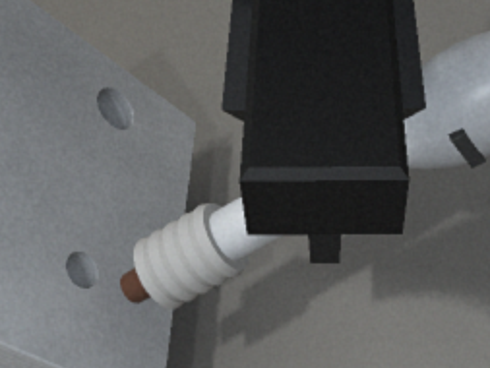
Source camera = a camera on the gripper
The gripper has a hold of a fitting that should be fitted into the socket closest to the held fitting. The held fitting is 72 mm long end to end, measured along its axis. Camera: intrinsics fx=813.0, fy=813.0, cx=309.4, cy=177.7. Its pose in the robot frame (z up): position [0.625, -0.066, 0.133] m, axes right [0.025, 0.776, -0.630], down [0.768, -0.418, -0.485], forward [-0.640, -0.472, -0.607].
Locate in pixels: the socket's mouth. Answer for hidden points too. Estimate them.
[82, 269]
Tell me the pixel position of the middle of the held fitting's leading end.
[131, 288]
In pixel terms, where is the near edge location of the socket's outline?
[68, 276]
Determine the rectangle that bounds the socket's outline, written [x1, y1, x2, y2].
[66, 251, 97, 288]
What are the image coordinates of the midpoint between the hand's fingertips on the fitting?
[324, 200]
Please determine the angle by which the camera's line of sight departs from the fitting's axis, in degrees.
57°
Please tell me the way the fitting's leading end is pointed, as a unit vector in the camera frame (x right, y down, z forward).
[-0.83, 0.46, 0.32]
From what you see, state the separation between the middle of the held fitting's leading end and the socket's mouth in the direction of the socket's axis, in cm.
0.10 cm
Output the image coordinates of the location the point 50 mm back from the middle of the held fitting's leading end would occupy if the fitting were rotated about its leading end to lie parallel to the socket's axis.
[393, 162]
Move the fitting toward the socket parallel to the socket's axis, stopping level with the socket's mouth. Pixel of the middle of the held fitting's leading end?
[126, 291]
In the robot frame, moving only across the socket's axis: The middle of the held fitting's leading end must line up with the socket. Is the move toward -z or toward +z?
+z
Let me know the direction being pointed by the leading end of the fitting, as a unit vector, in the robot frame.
[0.13, -0.99, 0.10]
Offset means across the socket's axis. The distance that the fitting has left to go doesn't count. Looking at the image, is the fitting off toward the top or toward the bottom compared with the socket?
It's off toward the bottom of the image.
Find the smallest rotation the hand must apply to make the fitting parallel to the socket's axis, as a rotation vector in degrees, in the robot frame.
[6, 0, -10]
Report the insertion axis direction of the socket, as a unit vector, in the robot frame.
[-0.04, -1.00, 0.00]
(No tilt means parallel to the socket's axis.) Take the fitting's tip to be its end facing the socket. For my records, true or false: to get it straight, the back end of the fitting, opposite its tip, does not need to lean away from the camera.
True
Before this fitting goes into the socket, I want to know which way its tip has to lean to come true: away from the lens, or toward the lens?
Away from the lens
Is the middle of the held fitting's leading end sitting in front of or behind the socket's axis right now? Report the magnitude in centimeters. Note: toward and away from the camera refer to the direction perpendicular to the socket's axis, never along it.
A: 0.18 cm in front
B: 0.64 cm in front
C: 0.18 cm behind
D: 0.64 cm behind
D
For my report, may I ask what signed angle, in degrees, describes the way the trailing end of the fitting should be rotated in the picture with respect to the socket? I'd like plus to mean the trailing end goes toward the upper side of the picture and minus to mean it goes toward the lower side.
-2°
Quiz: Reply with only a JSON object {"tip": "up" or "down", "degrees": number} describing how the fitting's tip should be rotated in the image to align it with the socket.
{"tip": "up", "degrees": 2}
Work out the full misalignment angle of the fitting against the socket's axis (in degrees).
11°
